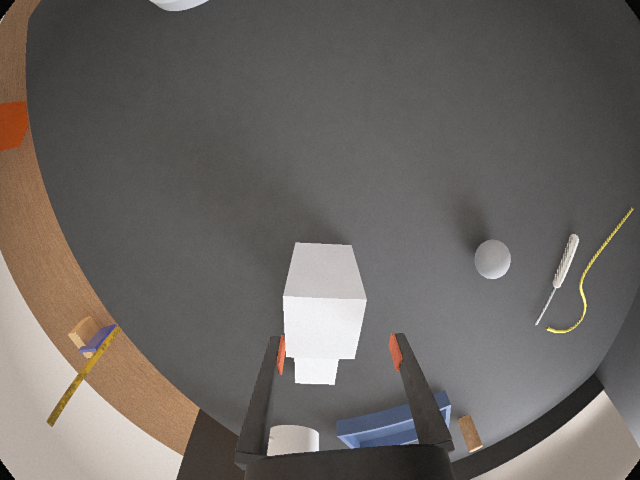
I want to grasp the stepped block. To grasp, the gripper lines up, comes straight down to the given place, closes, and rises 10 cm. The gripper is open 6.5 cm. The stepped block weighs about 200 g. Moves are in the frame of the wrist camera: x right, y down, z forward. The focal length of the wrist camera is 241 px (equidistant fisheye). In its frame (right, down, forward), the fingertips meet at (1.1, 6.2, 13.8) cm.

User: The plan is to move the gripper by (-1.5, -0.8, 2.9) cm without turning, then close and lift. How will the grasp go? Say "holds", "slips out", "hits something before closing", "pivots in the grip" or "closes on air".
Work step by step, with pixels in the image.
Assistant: Open fingertips: (269, 314) and (359, 314)
Their height above the table: 3.7 cm
Way in: clear.
The fingers overlap it by 3.3 cm from their tips.
Width at the pads: 4.3 cm
Once gripped, the pads press on it head-on.
Weight: about 200 g
Center of mass: (320, 317), 1.1 cm horizontally from the middle of where it's gripped
The pads can hold that.
Answer: holds

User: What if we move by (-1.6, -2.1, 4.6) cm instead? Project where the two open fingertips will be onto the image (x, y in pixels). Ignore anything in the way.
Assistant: (272, 293) and (355, 292)

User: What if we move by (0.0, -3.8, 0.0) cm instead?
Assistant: (283, 281) and (393, 279)
